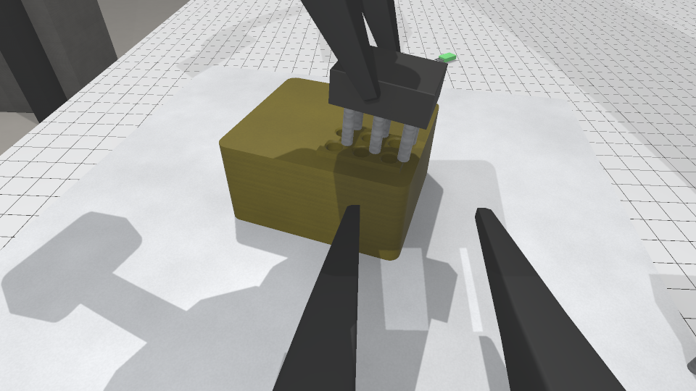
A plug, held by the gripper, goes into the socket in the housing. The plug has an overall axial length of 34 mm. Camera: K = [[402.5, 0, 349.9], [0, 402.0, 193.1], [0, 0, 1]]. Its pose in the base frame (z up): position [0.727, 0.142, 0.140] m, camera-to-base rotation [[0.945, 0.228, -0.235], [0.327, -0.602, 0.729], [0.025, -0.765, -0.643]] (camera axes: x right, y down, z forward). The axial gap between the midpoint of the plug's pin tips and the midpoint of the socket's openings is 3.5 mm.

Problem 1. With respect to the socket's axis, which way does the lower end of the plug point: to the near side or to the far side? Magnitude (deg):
Far side, 4°
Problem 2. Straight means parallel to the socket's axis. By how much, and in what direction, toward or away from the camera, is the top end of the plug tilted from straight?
4° toward the camera
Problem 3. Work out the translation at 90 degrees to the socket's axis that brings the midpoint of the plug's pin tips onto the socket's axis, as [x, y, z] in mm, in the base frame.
[-6.1, 1.9, 0.0]
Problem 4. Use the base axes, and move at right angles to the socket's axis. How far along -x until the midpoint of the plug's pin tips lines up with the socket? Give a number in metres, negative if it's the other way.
0.0061
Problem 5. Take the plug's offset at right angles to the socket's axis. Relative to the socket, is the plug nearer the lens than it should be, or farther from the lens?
Nearer
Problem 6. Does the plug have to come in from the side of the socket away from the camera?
No
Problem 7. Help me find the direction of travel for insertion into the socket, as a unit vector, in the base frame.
[0.00, 0.00, -1.00]
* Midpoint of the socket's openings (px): (365, 144)
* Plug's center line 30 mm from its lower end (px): (389, 76)
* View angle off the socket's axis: 57°
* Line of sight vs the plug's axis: 53°
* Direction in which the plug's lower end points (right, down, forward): [-0.08, 0.71, 0.70]
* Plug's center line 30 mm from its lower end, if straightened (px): (384, 73)
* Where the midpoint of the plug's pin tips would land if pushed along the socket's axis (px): (378, 149)
